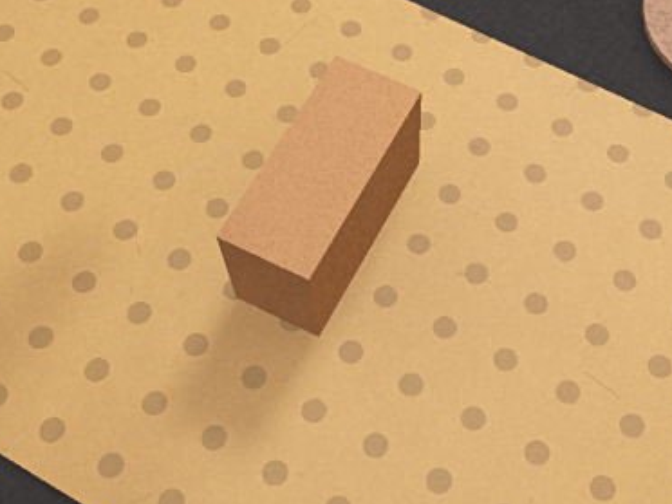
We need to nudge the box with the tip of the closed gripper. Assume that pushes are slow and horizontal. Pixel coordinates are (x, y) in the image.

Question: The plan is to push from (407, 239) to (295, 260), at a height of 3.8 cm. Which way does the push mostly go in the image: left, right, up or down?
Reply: left

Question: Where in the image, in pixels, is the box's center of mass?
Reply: (327, 196)

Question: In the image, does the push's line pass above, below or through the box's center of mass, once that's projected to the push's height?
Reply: Below it

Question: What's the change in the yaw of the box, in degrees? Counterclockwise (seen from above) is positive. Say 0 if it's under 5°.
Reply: -24
